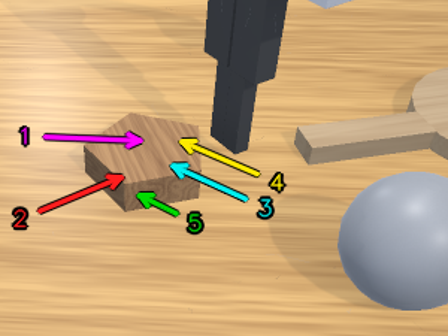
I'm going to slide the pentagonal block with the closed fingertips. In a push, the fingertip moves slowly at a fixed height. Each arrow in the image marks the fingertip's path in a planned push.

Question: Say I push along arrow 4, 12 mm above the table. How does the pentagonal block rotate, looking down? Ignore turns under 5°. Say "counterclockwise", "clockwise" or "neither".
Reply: counterclockwise
